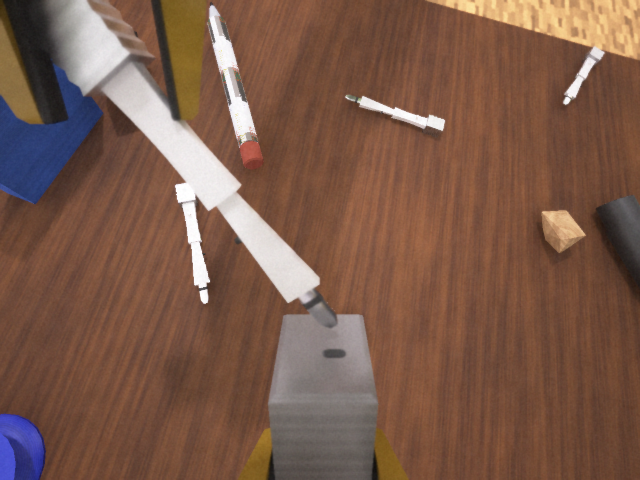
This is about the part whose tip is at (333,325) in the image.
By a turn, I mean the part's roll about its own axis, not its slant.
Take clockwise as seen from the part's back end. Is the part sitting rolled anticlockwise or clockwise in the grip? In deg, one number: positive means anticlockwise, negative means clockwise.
-22.3
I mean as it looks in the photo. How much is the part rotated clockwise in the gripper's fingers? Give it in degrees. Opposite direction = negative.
22.3
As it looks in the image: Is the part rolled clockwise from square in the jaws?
Yes
